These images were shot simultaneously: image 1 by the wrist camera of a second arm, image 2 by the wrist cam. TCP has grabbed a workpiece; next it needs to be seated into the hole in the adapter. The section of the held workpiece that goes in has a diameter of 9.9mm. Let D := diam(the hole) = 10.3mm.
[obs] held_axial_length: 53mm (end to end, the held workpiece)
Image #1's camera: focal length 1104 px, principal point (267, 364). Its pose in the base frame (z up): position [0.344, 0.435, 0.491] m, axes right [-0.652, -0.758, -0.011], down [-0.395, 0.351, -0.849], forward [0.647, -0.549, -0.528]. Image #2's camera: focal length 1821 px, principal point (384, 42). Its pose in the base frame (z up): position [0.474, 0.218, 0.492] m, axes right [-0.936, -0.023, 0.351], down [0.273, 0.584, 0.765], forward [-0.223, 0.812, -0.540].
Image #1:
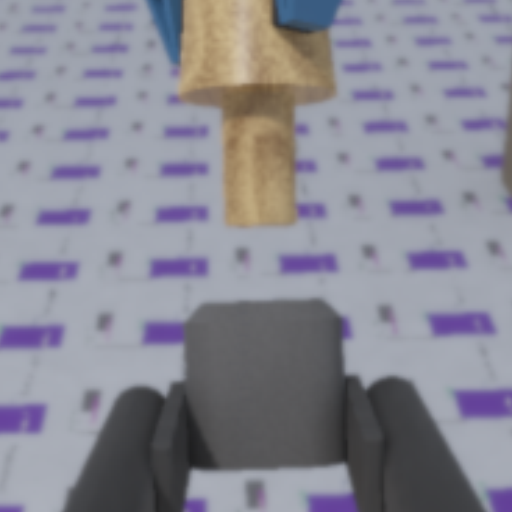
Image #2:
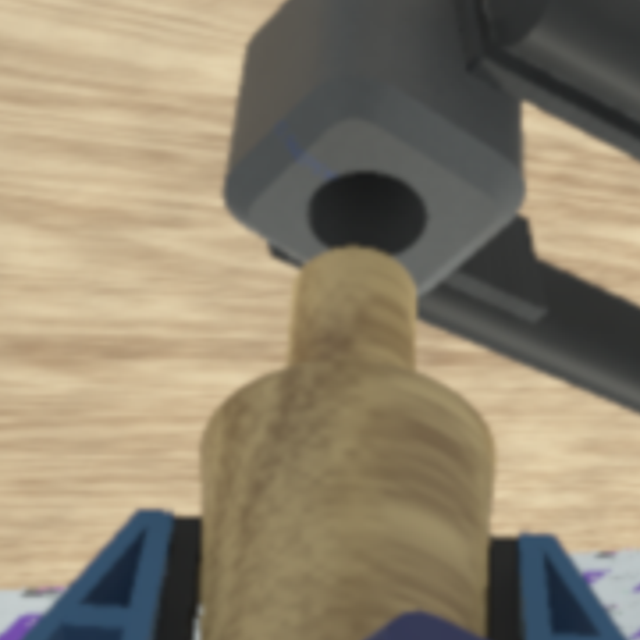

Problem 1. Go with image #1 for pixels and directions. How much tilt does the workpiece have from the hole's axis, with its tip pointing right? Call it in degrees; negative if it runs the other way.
-1
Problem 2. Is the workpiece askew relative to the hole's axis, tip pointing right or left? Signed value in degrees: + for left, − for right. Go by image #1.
1
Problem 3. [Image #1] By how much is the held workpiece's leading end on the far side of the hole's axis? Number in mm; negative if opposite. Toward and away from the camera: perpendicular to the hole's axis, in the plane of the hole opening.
1.3
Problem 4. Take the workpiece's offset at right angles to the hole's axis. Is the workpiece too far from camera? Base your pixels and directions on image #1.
Yes
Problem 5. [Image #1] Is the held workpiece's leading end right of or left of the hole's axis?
Right
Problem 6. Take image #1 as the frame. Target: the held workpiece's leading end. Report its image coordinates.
(260, 225)
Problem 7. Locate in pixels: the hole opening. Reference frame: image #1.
(258, 300)
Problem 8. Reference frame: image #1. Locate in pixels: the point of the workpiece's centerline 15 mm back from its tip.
(258, 113)
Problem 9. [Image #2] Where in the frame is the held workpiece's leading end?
(353, 290)
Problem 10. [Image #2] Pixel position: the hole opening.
(367, 216)
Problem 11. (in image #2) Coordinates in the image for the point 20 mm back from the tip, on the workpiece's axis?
(346, 492)
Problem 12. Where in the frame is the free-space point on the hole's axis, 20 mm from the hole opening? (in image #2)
(355, 396)
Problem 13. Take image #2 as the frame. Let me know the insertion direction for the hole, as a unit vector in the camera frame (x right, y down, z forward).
[0.04, -0.61, 0.79]
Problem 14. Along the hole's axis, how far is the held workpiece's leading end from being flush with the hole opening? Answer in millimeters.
10.1 mm
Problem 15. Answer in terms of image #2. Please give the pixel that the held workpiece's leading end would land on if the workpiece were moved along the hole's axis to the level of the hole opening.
(359, 204)
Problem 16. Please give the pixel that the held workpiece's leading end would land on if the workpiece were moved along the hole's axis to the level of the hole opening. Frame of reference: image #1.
(263, 300)
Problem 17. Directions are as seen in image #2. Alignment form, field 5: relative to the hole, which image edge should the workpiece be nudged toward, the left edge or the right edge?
Right edge
